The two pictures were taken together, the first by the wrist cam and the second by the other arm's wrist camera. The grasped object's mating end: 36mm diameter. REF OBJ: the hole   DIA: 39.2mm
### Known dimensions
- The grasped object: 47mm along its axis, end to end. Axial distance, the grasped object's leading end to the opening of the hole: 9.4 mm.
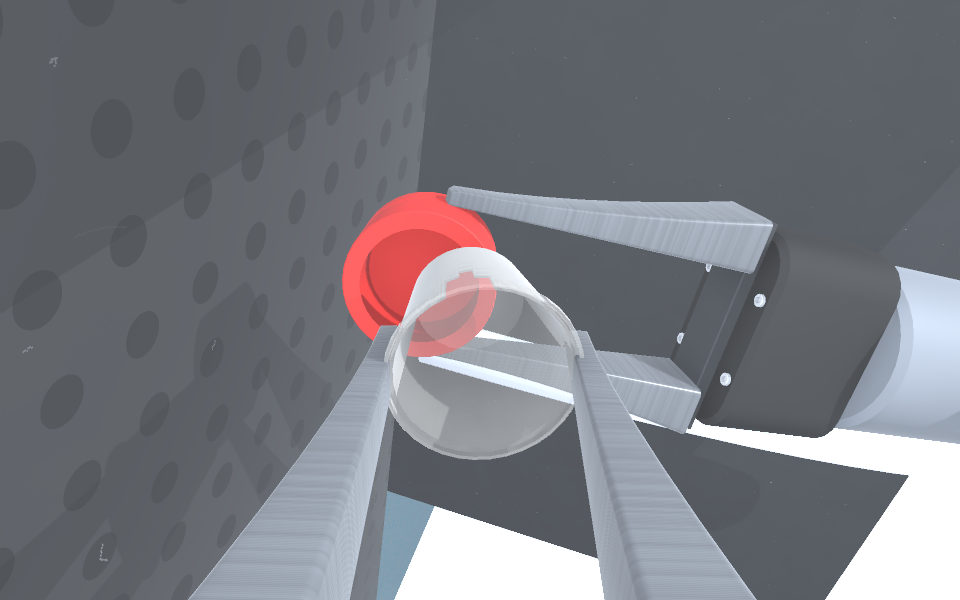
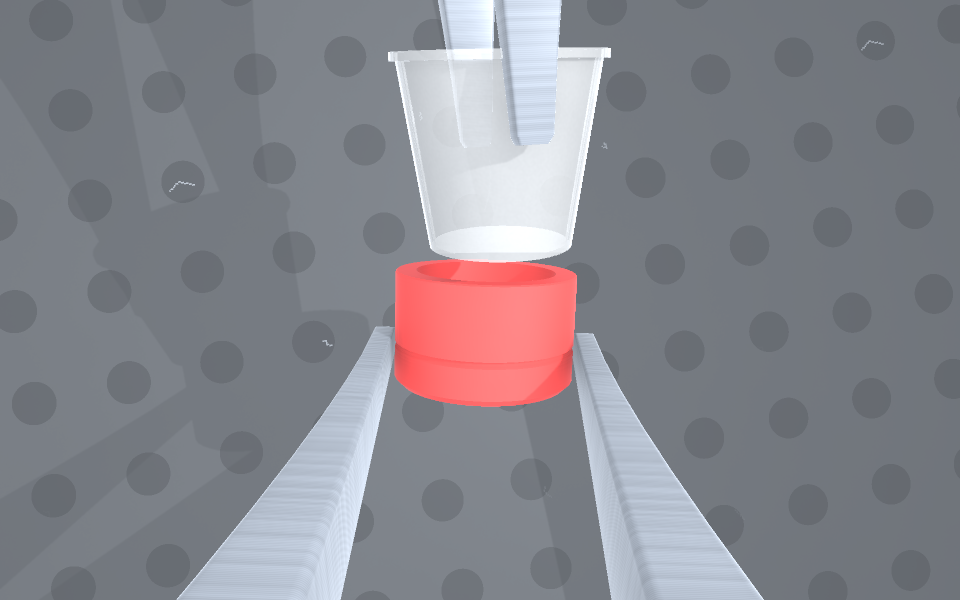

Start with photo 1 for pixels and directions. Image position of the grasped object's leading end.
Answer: (469, 300)
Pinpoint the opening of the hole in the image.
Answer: (419, 287)
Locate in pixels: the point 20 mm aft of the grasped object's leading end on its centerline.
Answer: (475, 329)
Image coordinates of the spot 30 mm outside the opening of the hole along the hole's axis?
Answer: (408, 321)
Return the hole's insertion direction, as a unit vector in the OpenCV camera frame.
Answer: [0.02, -0.34, 0.94]
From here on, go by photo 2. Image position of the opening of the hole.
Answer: (486, 270)
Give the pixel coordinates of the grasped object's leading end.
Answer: (500, 243)
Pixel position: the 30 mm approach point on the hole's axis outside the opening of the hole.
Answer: (489, 162)
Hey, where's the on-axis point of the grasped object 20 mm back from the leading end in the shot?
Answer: (499, 164)
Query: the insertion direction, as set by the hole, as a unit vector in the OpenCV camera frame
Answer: [-0.03, 0.98, 0.18]
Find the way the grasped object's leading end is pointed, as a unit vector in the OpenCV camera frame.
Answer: [0.02, 0.95, 0.31]
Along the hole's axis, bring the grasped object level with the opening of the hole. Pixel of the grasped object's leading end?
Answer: (499, 280)
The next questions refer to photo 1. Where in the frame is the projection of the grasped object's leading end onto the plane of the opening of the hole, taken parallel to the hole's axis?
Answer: (470, 290)
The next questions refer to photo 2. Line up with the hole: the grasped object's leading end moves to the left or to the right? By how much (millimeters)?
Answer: 3.5 mm left
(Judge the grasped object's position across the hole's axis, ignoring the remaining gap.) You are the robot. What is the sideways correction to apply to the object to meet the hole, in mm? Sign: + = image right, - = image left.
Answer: -3.5 mm
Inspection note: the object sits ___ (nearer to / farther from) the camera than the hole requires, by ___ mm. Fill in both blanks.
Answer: Nearer to, 16.5 mm
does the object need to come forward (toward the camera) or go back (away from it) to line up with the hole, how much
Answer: back, 16.5 mm
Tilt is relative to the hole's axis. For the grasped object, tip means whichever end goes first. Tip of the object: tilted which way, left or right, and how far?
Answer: 2.5° to the right
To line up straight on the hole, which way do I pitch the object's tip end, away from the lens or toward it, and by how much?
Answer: Toward the lens, 7.9°
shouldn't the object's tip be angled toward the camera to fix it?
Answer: yes
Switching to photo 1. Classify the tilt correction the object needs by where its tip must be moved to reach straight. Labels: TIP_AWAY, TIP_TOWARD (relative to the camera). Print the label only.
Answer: TIP_AWAY
